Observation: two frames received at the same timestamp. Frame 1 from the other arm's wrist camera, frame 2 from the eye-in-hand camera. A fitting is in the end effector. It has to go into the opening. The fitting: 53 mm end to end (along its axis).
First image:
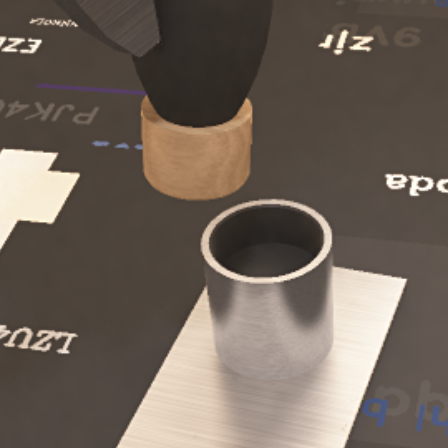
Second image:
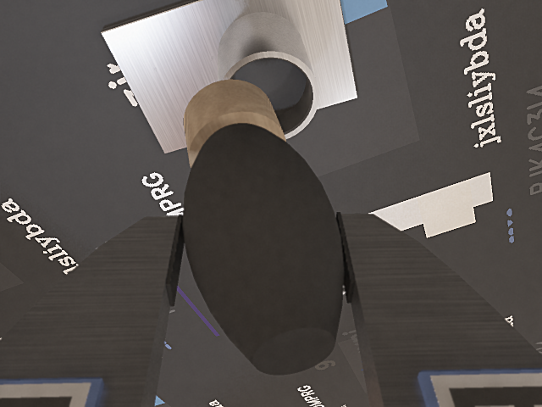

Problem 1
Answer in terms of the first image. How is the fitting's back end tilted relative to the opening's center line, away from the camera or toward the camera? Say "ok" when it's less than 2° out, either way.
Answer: Away

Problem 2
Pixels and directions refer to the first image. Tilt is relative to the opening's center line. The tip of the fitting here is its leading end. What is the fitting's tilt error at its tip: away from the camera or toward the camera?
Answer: The tip is off by 4° toward the camera.

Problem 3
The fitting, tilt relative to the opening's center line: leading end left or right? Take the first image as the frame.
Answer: Left

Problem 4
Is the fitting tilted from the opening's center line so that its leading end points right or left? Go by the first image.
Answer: Left

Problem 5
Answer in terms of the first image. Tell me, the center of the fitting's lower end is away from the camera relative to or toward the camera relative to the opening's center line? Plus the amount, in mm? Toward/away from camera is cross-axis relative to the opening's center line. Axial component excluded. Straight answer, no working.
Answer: Toward, 3.4 mm

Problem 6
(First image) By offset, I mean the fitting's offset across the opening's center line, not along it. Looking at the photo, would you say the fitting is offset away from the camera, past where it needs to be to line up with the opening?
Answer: No

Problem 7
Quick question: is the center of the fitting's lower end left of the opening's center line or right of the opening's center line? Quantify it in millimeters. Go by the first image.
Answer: Left, 11.2 mm

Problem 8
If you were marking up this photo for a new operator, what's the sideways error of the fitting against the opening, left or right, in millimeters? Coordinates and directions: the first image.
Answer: Left, 11.2 mm
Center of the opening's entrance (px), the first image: (266, 239)
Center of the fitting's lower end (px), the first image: (196, 172)
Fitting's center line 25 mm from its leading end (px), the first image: (197, 32)
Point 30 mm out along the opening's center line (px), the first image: (255, 97)
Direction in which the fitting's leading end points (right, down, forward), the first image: [-0.05, 0.74, 0.67]
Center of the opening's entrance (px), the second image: (268, 100)
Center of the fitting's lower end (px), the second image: (228, 118)
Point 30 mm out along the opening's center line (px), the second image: (281, 175)
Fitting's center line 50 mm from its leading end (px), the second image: (288, 330)
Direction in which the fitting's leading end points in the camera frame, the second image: [-0.22, -0.67, 0.71]
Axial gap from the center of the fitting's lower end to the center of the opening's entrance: 18.7 mm
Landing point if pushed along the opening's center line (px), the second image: (227, 76)
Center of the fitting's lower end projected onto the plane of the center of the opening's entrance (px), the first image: (207, 257)

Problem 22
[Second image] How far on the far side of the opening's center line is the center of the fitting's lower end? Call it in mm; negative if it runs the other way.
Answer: -7.1

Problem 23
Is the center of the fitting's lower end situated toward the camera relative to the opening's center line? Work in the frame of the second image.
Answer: Yes
